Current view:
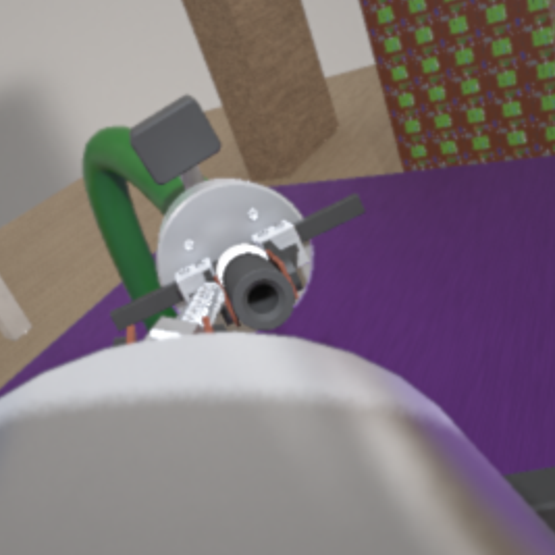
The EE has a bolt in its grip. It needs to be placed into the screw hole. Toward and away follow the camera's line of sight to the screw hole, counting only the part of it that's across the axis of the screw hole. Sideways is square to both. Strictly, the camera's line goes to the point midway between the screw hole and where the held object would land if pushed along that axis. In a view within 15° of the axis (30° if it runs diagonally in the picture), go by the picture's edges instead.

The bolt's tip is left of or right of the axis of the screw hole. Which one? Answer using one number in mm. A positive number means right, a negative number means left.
-15.3

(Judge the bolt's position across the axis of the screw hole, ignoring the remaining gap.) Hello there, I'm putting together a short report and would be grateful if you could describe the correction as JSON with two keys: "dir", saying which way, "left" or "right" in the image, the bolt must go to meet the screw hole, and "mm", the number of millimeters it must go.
{"dir": "right", "mm": 15.3}
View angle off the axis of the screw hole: 20°
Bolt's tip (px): (210, 296)
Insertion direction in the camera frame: [-0.05, -0.11, 0.99]

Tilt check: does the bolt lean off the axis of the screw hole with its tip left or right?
Right

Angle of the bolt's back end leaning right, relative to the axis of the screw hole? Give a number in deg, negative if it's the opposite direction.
-15
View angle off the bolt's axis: 20°
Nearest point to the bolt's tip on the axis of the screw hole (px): (266, 303)
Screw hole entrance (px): (264, 300)

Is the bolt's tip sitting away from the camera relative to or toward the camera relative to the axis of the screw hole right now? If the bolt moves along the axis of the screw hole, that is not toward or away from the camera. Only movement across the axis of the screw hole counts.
Toward

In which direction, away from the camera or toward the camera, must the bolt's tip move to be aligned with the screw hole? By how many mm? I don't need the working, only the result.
Away, 11.2 mm
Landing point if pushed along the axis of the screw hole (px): (209, 293)
